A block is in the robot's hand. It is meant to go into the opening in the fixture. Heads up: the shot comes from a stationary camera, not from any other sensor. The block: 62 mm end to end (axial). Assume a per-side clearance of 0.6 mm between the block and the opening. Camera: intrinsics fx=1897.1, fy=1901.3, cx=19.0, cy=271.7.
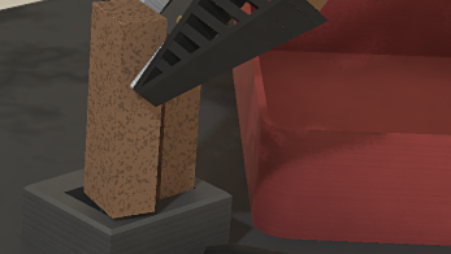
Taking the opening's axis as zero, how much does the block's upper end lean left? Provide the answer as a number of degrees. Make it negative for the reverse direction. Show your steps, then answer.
Leading end at (118, 202)
50 mm back along its center line: (127, 48)
If it were straight, that would be at (126, 47)
The difference has a component of 1.3 px right
At about 3.38 px/mm, that's 1.3 / 3.38 = 0.4 mm
Its upper end leans asin(0.4 / 50) = 0° that way
Final answer: 0
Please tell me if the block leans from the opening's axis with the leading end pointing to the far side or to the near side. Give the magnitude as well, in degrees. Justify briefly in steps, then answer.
If it were straight, the block would be seen about 66° from end-on
It's seen about 65° from end-on
Its upper end leans 66 - 65 = 1° to the near side, so its leading end points to the far side
Final answer: 1 degree to the far side
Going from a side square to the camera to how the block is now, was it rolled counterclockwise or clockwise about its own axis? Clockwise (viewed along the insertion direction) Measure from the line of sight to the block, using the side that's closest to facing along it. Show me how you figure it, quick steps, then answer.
Across its leading end, its midline runs from (97, 205) to (139, 198)
Square to the camera, that would run from (95, 200) to (142, 203)
So it's rolled about 27° counterclockwise
Final answer: Counterclockwise
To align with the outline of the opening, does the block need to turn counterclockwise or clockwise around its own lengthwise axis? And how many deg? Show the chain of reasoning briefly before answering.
Across its leading end, its midline runs from (97, 205) to (139, 198)
Matched to the opening, that would run from (100, 207) to (136, 196)
So it's rolled about 15° clockwise
Final answer: 15 degrees counterclockwise
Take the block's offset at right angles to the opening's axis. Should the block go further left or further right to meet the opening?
left
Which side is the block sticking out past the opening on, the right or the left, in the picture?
right
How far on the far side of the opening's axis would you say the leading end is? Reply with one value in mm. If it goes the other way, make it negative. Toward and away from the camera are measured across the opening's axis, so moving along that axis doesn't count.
-6.7
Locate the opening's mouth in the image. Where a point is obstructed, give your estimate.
(104, 197)
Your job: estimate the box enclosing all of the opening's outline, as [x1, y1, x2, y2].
[63, 180, 146, 215]
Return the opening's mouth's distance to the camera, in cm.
59.3 cm
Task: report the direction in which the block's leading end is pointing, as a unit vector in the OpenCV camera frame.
[-0.03, 0.89, 0.45]
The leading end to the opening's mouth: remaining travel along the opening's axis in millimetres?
1.8 mm
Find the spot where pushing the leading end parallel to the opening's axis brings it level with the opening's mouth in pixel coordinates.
(118, 207)
